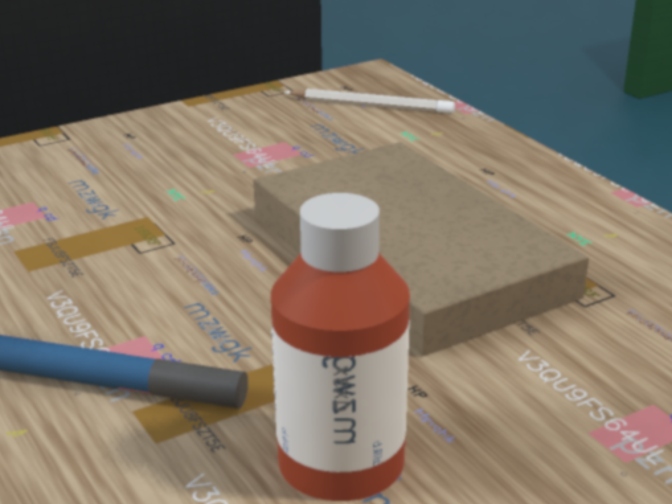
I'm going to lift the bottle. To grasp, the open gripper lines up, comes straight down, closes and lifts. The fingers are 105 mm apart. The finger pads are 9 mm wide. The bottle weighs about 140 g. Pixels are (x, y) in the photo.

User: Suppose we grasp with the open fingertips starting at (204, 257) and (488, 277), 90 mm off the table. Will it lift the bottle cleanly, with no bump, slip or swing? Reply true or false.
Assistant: true
